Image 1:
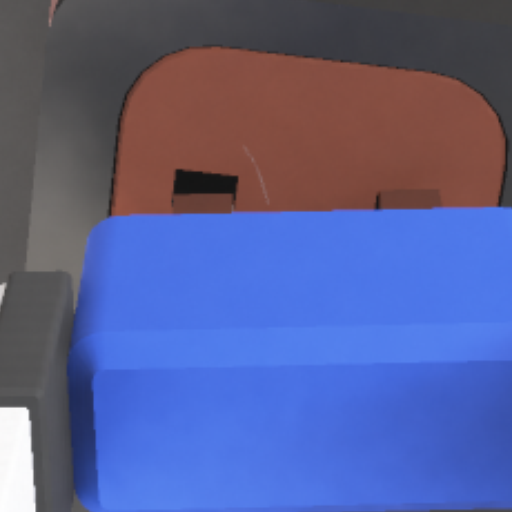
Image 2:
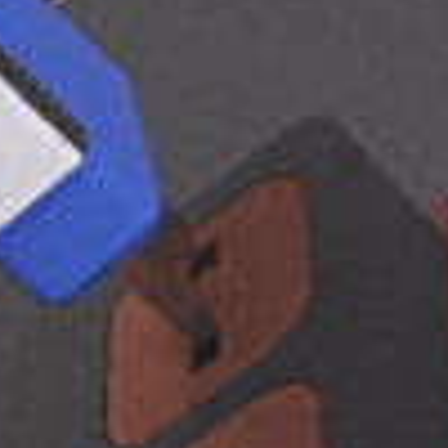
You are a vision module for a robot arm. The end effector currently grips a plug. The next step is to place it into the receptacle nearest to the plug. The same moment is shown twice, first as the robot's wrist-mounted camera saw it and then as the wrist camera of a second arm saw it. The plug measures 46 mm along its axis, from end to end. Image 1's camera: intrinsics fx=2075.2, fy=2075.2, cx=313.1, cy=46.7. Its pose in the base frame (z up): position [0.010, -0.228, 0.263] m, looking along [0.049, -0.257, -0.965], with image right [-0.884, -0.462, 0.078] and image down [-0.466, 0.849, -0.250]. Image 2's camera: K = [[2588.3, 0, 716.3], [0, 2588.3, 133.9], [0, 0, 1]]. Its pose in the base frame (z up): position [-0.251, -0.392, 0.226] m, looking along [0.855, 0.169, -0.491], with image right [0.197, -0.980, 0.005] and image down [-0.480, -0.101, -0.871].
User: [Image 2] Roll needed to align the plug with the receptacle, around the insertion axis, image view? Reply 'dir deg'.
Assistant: cw 8.1

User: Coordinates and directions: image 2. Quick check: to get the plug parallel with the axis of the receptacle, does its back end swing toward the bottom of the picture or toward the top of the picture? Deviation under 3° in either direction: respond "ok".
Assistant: ok

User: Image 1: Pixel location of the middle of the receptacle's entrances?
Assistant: (305, 203)

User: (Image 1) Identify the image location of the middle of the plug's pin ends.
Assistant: (306, 206)

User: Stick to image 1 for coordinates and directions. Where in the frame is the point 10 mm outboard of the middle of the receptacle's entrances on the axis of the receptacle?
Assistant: (305, 243)

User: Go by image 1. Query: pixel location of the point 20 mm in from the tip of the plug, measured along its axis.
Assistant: (311, 295)

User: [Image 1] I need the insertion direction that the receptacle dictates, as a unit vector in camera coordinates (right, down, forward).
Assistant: [0.00, -0.35, 0.94]

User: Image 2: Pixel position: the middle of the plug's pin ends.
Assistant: (195, 286)

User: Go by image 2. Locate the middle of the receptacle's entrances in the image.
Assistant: (204, 304)

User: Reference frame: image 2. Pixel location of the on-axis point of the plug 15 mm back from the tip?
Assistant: (116, 213)

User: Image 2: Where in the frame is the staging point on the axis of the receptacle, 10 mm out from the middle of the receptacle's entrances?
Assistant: (153, 255)

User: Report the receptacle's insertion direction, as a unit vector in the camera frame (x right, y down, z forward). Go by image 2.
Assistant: [0.56, 0.66, 0.49]

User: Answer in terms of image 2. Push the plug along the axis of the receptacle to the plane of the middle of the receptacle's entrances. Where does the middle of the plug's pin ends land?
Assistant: (210, 300)

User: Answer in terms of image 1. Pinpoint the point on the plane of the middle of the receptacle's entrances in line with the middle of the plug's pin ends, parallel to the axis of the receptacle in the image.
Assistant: (306, 195)

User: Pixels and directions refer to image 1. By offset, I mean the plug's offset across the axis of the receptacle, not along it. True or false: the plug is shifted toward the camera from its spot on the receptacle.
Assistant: True

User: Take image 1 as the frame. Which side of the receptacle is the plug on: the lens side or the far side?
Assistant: the lens side

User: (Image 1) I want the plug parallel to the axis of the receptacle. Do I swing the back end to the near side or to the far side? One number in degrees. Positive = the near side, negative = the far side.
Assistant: 0.9
